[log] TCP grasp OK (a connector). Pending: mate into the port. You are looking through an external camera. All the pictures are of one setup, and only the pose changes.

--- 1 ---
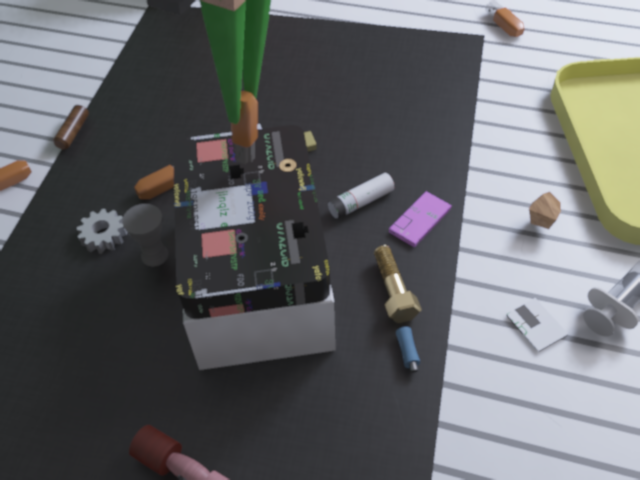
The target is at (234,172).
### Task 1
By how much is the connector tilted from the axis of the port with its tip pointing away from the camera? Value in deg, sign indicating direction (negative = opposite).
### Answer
-2
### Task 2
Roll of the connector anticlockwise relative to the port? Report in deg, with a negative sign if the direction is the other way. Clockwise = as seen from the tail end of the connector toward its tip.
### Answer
-31
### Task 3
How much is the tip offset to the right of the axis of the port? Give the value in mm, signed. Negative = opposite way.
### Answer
7.8
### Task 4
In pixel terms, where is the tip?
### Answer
(245,157)
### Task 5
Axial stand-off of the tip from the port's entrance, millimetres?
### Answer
11.3 mm

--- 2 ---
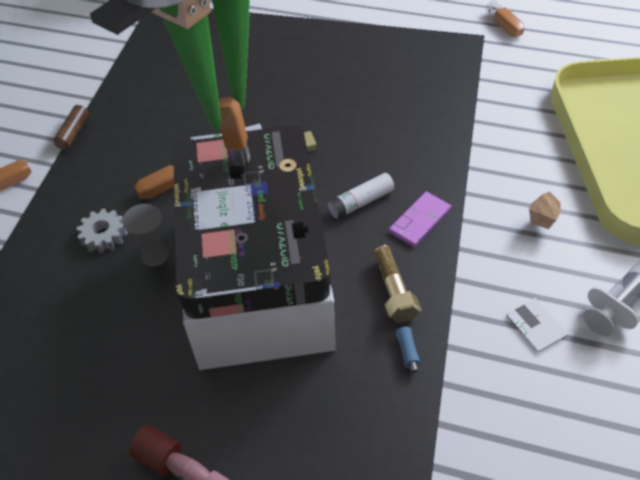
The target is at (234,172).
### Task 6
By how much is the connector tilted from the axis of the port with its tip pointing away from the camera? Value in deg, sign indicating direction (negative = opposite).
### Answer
-2
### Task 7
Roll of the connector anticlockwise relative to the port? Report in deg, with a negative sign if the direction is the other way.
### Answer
-14
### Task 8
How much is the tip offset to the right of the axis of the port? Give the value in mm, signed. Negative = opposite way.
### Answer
5.1
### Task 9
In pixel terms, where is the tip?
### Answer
(241,159)
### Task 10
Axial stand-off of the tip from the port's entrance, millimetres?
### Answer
0.5 mm

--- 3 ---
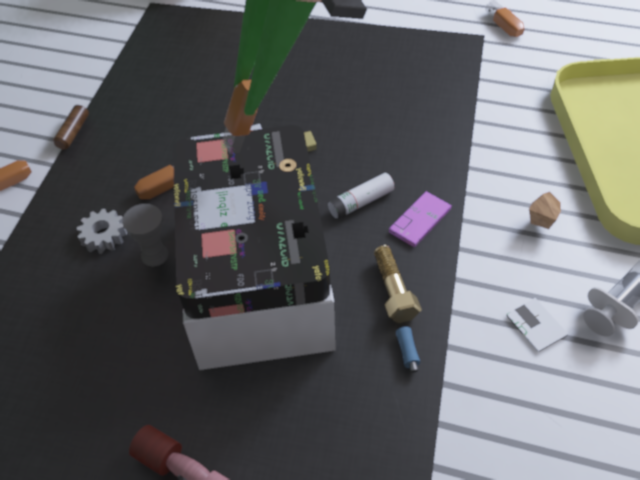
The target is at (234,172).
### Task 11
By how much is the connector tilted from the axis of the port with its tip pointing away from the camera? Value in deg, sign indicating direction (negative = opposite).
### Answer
0
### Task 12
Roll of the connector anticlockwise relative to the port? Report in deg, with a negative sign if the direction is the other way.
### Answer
20
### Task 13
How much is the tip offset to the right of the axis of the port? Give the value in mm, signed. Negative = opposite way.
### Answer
0.1
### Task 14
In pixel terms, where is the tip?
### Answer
(230,146)
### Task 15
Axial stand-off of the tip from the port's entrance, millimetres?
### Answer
21.7 mm

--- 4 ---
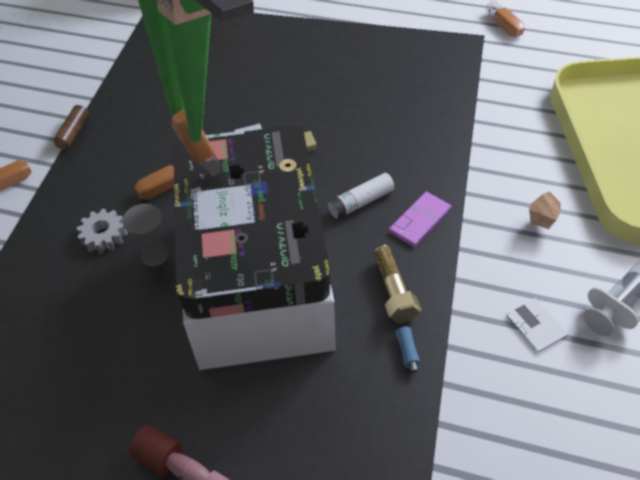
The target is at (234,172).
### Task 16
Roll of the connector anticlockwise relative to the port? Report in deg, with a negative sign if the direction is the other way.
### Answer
29
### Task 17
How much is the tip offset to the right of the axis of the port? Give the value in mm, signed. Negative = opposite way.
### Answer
-13.1
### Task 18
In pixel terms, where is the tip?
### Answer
(212,169)
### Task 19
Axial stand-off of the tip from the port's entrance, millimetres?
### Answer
5.3 mm
